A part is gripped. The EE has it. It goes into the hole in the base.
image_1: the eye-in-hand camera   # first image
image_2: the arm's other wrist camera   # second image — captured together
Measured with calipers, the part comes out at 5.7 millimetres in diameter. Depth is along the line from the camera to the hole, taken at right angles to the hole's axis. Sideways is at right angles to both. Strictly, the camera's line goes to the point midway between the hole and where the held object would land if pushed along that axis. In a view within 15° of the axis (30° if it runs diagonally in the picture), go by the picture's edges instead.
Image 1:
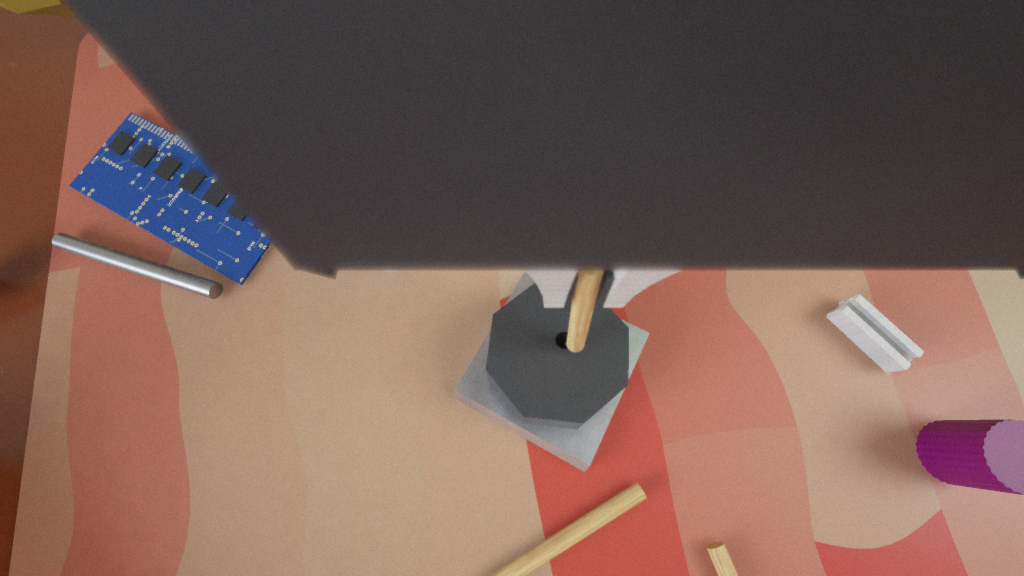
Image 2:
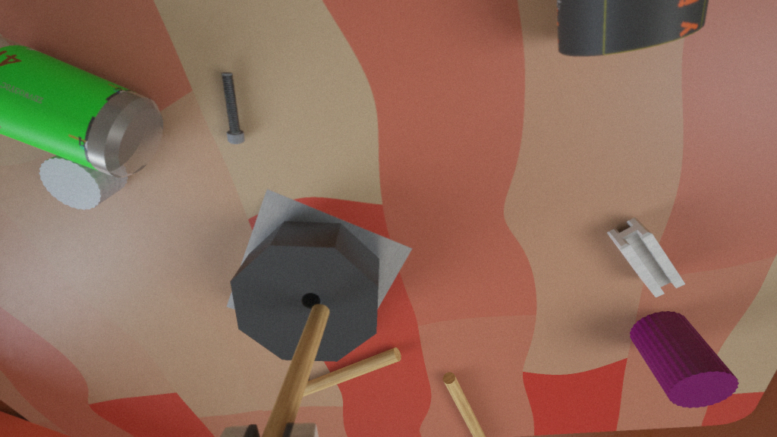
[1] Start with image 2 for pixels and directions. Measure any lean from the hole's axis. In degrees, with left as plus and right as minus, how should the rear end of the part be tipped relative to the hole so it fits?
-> -3.7°

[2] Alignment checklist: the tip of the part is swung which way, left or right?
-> right

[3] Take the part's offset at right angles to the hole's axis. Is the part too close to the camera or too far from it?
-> Too far

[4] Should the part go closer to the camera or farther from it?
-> Closer

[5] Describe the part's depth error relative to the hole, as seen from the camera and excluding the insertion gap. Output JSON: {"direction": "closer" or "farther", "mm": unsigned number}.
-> {"direction": "farther", "mm": 0.9}

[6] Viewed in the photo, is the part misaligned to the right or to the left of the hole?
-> Right

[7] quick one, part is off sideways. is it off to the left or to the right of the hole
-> to the right

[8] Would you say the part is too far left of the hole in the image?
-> No
